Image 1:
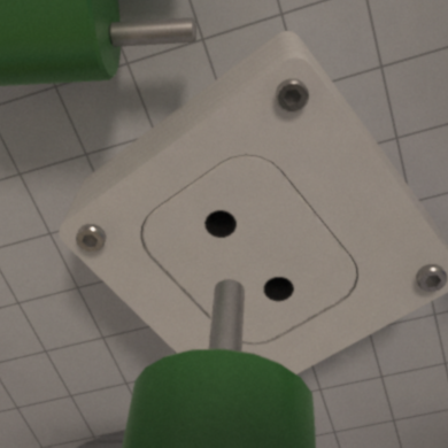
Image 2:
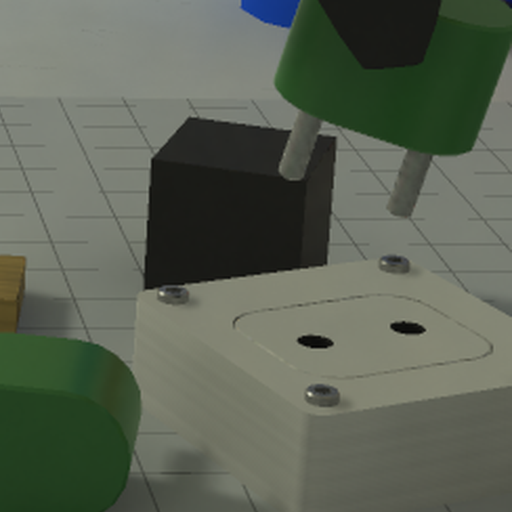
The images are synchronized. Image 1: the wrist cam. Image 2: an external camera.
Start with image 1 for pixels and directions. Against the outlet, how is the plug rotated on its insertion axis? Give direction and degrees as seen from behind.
Clockwise 38°
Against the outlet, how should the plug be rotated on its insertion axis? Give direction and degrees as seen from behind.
Anticlockwise 38°
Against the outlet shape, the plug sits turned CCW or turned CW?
CW
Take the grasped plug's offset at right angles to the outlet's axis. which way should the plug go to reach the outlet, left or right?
right
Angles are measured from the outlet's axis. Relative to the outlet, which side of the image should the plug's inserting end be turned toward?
Left
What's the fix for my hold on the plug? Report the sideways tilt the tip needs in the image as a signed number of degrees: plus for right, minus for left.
-3°
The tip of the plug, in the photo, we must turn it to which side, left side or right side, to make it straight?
left
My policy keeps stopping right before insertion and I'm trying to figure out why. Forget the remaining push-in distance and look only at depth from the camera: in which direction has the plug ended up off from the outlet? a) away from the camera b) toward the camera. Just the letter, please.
b
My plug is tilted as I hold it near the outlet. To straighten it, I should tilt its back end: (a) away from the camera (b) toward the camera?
b
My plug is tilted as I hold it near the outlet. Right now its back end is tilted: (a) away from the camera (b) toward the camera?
a
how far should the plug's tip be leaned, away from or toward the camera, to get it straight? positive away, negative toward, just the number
+14°
